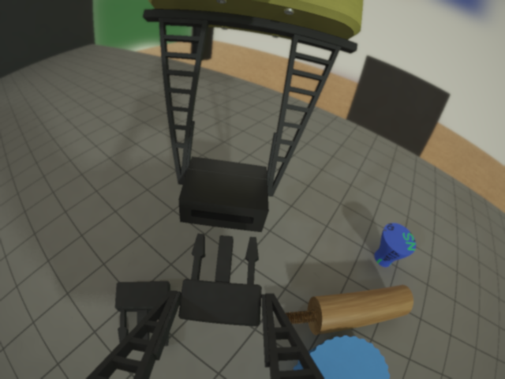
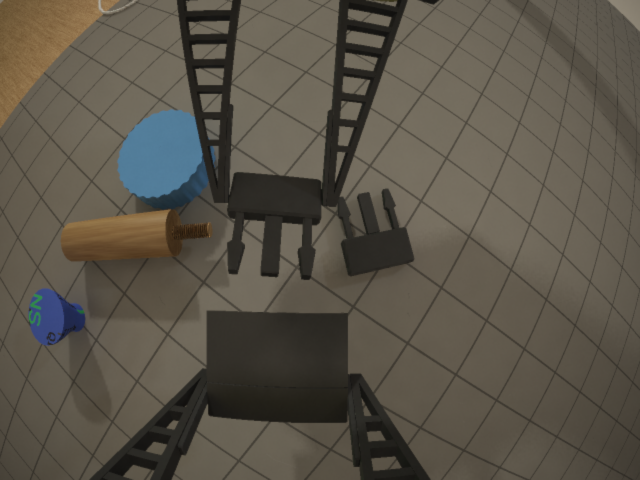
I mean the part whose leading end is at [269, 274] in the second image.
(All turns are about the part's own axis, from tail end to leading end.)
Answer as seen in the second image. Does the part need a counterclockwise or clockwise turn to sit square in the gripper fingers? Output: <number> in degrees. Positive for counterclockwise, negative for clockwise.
1
